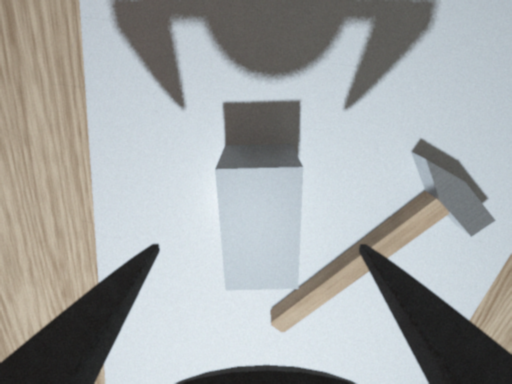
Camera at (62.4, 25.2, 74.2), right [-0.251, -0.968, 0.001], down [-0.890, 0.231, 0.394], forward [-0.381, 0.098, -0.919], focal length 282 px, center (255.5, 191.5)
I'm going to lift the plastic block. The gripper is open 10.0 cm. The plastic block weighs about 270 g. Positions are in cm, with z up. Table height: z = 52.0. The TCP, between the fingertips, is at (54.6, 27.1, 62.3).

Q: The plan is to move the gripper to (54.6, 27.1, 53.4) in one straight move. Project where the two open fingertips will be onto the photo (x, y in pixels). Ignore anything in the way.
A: (194, 182) and (321, 183)

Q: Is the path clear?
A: Yes

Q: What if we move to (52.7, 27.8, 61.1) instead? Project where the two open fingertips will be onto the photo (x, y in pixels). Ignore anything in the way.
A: (166, 264) and (342, 264)

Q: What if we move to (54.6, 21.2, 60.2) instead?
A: (271, 202) and (452, 202)

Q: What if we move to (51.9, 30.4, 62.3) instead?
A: (121, 299) and (303, 300)

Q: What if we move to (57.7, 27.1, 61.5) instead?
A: (140, 185) and (346, 185)
